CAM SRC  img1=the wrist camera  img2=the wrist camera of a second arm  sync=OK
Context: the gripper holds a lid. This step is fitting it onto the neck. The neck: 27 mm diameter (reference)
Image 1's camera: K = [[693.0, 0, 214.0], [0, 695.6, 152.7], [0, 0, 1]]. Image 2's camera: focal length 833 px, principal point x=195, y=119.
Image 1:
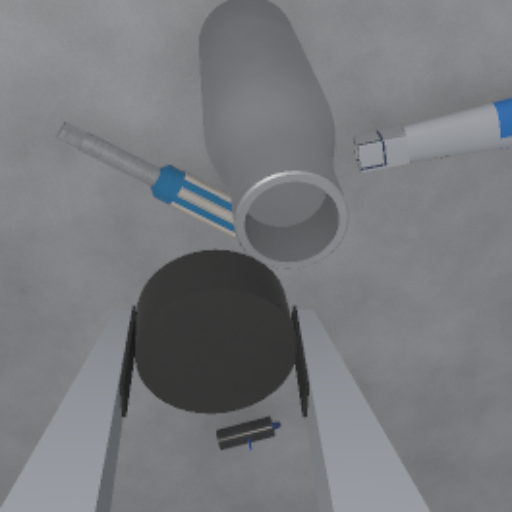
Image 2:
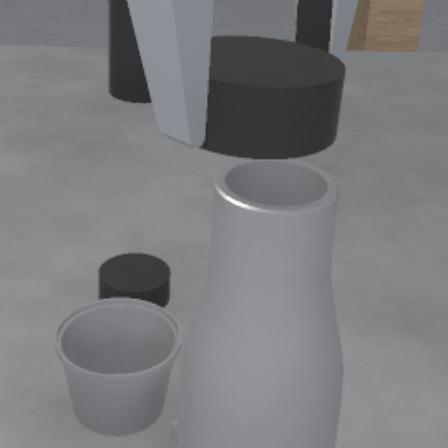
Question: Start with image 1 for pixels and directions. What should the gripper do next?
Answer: Swing the lid's tail end 2 degrees left, pivoting on its leading end. Move the lid 20 mm right and 5 mm towards the camera. Then slide it straight on.
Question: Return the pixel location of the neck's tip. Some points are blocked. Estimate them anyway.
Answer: x=292, y=223
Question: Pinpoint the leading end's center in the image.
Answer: x=212, y=311
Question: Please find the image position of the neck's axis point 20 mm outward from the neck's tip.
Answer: x=305, y=275
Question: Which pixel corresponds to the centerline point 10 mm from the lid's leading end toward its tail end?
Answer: x=215, y=344
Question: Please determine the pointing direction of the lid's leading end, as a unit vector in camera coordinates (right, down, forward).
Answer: [-0.08, -0.45, 0.89]
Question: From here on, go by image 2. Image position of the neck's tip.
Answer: x=276, y=182
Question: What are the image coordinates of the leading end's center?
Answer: x=250, y=125
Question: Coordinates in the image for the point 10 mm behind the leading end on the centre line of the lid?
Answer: x=255, y=74
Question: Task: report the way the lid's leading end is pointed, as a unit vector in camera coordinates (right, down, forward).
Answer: [-0.07, 0.93, 0.35]
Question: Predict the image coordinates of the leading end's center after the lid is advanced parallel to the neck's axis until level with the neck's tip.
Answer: x=243, y=225
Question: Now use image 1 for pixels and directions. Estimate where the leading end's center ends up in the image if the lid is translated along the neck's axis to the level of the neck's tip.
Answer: x=208, y=253
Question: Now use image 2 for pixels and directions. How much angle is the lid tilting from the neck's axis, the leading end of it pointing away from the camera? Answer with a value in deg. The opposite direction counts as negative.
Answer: -2
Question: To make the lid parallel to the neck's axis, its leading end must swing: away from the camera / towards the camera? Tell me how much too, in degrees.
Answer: Away, 2 degrees
